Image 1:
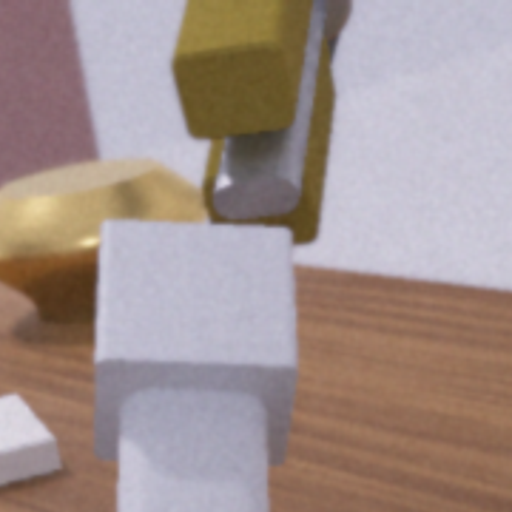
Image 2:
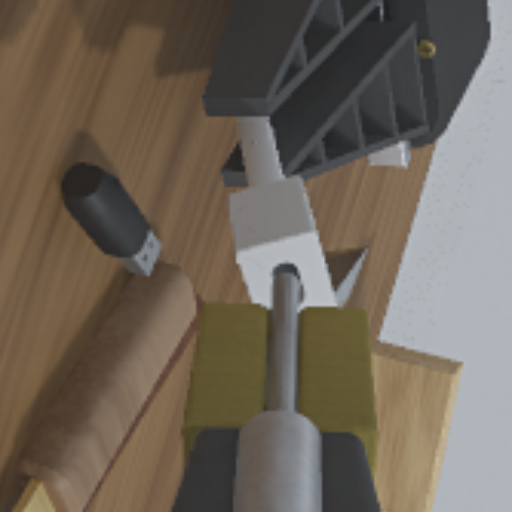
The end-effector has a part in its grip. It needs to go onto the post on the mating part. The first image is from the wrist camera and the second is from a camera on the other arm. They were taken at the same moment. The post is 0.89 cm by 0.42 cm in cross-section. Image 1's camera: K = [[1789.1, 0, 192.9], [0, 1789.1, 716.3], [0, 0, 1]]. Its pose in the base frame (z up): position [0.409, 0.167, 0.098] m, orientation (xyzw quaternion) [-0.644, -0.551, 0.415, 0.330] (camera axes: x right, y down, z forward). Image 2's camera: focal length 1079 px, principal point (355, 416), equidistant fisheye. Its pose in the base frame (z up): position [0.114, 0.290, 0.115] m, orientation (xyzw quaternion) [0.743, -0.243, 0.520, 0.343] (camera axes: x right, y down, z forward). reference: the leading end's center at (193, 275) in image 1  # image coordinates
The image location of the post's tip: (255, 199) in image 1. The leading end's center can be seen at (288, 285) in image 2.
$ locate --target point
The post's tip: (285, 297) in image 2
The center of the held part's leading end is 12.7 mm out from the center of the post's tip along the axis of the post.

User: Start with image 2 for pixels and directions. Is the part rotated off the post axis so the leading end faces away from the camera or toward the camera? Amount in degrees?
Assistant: Away, 5.2°
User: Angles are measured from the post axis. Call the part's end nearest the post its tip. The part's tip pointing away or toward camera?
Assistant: away
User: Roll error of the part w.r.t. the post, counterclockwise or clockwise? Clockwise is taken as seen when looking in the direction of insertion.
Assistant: Clockwise
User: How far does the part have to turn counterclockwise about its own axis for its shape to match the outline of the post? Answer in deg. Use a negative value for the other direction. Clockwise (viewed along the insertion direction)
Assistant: +16.7
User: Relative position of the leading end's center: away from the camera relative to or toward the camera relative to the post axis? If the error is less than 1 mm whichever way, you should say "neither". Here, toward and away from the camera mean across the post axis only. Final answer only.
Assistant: Away
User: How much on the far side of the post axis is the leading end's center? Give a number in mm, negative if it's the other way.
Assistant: +4.9
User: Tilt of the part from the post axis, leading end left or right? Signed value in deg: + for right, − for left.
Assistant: +8.3
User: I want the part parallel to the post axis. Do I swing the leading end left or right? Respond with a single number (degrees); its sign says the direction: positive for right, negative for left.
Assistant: -8.3
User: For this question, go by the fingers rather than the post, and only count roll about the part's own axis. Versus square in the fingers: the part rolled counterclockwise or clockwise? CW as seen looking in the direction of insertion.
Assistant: Clockwise
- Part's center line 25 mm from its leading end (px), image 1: (193, 468)
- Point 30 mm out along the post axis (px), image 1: (224, 386)
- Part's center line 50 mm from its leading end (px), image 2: (258, 145)
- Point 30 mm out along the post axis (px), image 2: (289, 212)
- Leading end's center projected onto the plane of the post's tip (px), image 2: (287, 325)
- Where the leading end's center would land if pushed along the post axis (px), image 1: (208, 201)
